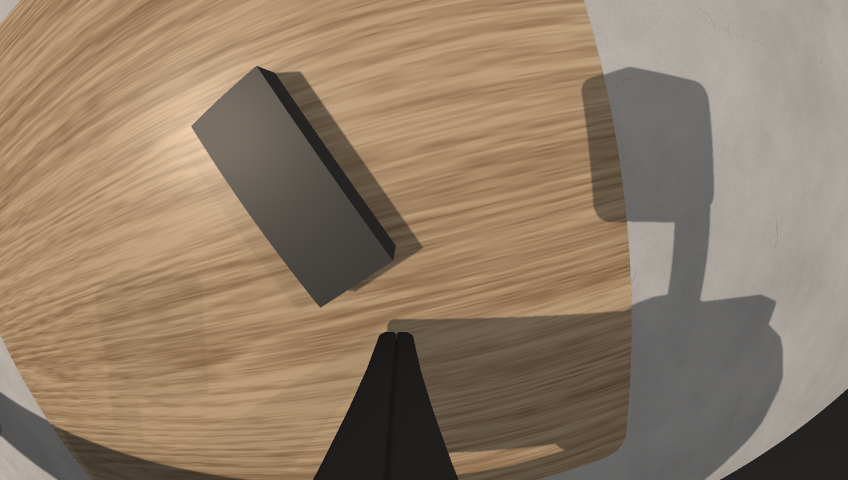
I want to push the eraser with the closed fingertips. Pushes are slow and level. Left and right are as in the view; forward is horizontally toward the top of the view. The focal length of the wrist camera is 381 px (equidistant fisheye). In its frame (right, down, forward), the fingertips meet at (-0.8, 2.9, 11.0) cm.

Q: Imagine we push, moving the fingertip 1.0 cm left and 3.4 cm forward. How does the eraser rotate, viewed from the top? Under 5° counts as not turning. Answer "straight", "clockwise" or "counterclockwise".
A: counterclockwise

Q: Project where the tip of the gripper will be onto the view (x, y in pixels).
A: (357, 225)
